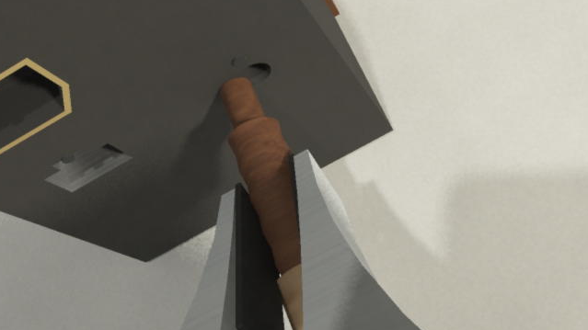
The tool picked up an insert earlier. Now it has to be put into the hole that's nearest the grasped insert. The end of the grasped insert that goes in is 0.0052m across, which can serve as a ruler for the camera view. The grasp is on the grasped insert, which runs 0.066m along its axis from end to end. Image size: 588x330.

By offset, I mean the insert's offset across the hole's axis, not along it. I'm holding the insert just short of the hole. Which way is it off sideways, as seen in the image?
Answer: Left.
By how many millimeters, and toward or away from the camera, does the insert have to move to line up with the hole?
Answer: 1.0 mm toward the camera.
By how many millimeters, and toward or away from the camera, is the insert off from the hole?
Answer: 1.0 mm away from the camera.
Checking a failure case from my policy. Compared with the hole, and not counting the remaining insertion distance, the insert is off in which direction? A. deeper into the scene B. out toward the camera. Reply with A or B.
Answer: A
